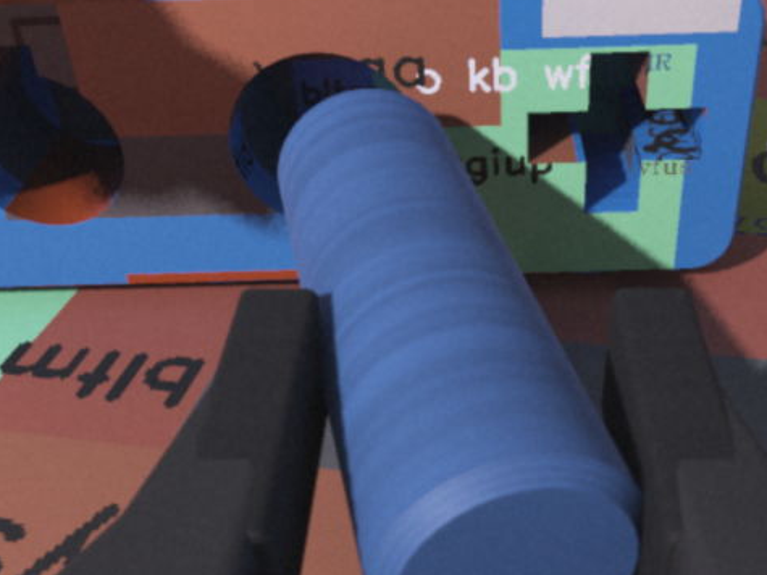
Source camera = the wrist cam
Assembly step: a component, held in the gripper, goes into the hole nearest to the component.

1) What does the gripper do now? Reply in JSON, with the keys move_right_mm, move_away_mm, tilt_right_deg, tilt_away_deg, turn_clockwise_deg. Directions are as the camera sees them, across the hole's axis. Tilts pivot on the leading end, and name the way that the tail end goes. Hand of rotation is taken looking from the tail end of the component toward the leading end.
{"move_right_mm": -5.4, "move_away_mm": 2.3, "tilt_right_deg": -14, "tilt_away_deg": 4, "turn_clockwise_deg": 0}
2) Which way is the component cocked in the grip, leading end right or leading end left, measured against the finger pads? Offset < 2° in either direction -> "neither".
Left
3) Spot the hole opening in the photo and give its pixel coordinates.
[325, 144]
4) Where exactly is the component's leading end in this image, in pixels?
[364, 165]
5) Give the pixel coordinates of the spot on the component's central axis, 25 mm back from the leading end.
[403, 271]
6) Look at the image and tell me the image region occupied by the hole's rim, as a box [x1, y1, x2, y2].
[228, 53, 421, 226]
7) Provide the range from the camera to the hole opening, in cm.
13.6 cm
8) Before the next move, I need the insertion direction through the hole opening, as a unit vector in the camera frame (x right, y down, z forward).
[0.00, -0.58, 0.82]
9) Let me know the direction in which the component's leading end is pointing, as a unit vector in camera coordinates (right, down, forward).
[-0.25, -0.56, 0.79]
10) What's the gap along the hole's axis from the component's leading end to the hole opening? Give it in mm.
7.4 mm
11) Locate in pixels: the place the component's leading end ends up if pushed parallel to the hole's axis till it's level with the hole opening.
[368, 139]
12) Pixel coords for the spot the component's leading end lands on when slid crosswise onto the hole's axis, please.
[318, 171]
